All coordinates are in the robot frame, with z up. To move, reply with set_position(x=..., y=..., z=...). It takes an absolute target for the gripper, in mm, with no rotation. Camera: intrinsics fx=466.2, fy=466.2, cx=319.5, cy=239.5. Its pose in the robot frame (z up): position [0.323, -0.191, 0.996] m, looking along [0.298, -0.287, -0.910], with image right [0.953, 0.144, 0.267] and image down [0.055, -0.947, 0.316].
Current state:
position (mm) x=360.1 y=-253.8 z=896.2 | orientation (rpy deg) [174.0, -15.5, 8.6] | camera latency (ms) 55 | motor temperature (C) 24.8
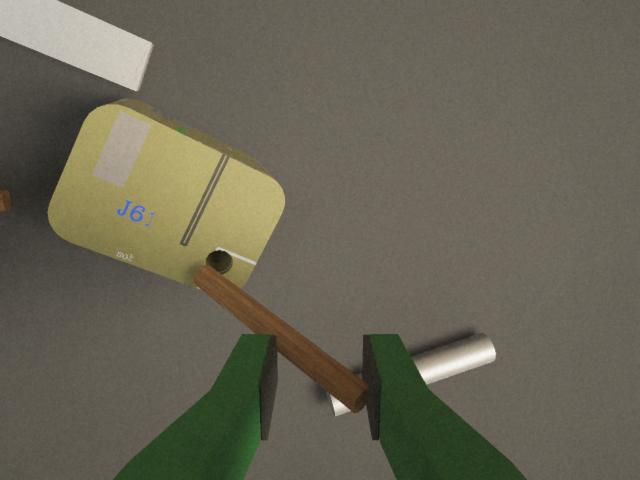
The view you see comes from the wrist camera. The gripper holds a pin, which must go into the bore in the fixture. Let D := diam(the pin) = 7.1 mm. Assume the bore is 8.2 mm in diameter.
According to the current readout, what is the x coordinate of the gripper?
360.1 mm
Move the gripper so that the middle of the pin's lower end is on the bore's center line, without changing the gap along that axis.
set_position(x=364.6, y=-250.6, z=896.2)
